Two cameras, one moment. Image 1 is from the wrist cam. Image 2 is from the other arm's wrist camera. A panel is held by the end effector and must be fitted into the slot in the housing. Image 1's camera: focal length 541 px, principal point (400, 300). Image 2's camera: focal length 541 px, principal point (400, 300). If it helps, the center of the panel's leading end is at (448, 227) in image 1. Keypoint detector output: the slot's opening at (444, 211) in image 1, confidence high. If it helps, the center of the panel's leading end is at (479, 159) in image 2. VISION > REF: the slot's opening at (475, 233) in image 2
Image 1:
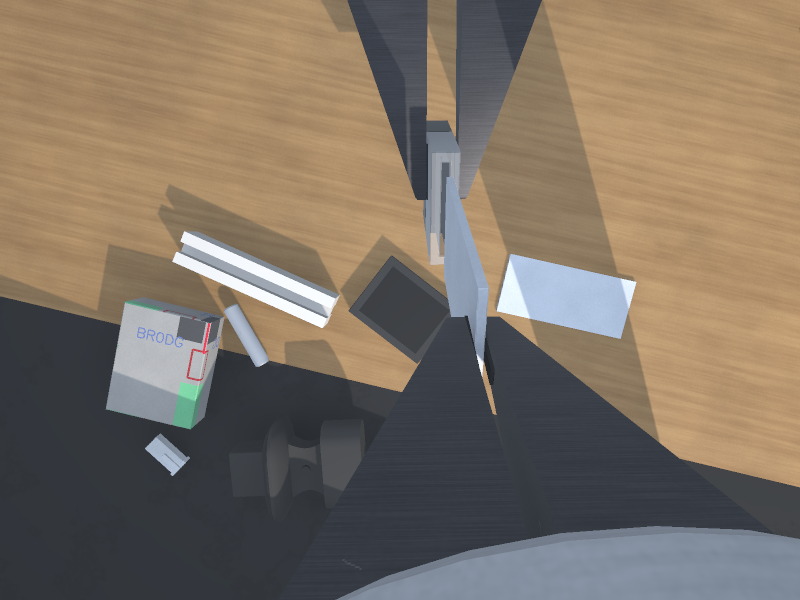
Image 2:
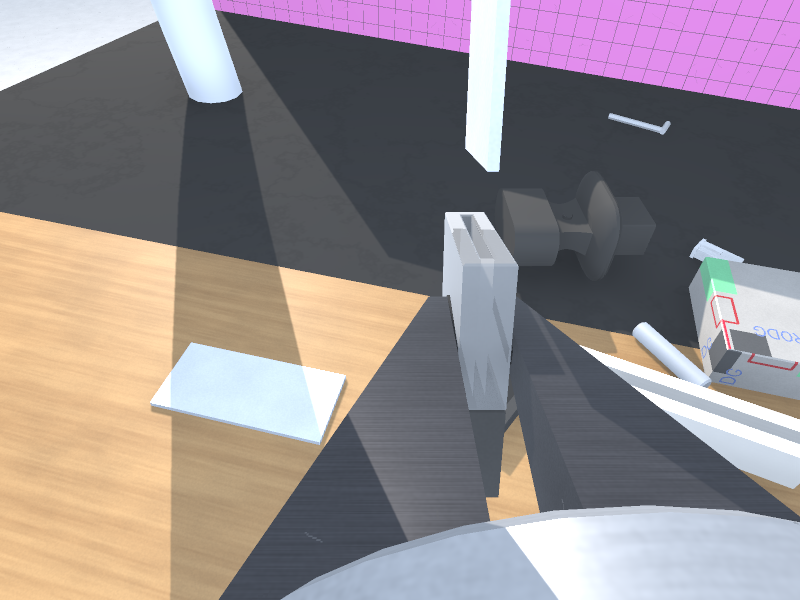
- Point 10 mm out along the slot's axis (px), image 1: (446, 221)
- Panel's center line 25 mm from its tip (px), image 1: (455, 257)
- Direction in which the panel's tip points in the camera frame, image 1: [-0.01, -0.49, 0.87]
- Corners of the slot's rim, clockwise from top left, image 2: (461, 214), (471, 214), (494, 257), (481, 257)
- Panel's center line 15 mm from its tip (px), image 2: (483, 84)
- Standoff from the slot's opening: 16.7 mm
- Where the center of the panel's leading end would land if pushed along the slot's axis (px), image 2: (475, 233)
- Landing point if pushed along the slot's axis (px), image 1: (444, 211)
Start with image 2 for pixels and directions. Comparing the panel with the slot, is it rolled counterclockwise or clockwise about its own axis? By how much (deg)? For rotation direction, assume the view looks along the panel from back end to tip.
0 degrees
